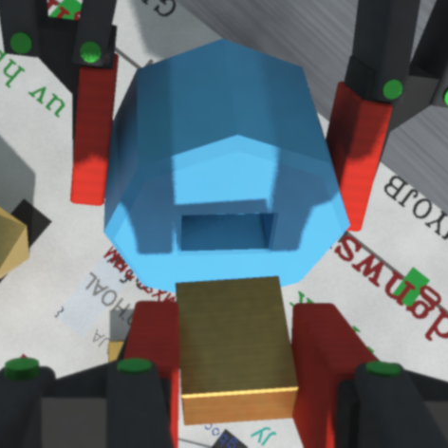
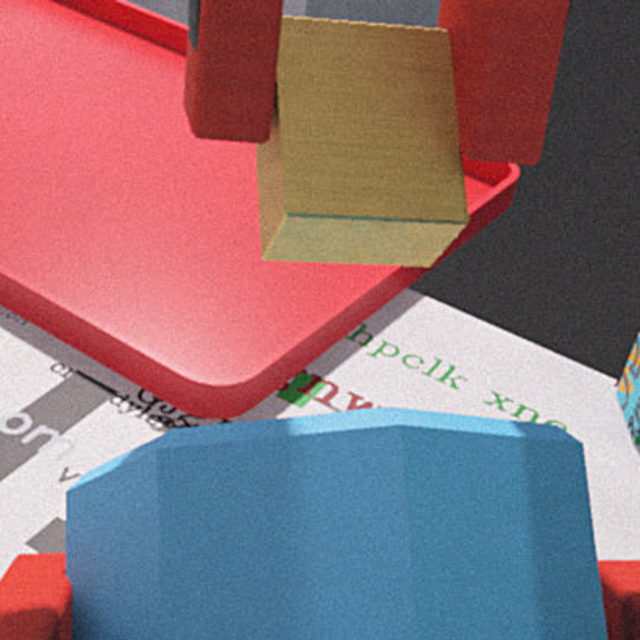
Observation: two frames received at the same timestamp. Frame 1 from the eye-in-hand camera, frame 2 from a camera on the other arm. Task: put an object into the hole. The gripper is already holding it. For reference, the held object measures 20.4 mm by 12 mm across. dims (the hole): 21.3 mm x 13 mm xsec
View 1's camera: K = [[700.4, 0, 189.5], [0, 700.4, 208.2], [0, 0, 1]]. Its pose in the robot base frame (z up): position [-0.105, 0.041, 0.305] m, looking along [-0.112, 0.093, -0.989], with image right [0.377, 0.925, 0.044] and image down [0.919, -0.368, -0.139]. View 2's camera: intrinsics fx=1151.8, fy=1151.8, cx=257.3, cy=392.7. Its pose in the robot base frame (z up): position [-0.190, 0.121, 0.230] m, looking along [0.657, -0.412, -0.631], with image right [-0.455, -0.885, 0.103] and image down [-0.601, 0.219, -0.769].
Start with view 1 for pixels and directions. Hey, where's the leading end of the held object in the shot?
x=226, y=295
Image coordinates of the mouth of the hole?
x=226, y=234
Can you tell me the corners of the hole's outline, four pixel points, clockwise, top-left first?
x=181, y=217, x=274, y=215, x=268, y=251, x=180, y=253
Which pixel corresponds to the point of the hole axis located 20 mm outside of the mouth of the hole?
x=235, y=305
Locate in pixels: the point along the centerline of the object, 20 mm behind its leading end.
x=236, y=386
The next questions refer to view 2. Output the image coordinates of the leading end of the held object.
x=362, y=243
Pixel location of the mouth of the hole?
x=336, y=465
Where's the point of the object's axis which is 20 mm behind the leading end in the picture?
x=349, y=84
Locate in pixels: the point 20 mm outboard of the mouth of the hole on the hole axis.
x=325, y=297
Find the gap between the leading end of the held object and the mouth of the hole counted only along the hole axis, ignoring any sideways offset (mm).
23 mm
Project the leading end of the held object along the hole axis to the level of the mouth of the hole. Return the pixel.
x=378, y=449
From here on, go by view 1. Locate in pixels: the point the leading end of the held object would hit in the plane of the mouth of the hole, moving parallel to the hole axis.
x=216, y=210
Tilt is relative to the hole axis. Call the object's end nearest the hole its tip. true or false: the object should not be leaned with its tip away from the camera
false
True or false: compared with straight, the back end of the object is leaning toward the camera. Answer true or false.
false
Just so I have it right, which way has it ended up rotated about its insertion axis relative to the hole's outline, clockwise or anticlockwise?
Anticlockwise
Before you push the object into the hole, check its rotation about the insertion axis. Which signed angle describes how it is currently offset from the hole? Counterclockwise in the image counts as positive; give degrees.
+4°
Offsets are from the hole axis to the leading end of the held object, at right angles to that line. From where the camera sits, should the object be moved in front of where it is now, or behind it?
behind
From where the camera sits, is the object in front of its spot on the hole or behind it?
in front
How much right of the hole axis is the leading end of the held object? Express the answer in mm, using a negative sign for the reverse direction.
-2
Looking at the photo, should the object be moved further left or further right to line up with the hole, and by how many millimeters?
Further right, 2 mm
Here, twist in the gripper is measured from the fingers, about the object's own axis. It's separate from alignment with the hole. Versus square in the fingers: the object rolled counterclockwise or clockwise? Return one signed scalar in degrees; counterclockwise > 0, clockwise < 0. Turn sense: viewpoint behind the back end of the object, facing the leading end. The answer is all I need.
4
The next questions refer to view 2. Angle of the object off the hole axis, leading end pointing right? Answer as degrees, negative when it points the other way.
0
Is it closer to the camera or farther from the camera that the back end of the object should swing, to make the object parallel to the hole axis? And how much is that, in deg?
closer, 2°
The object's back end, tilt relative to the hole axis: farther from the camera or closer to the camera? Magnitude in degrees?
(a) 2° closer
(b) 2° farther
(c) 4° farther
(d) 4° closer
b
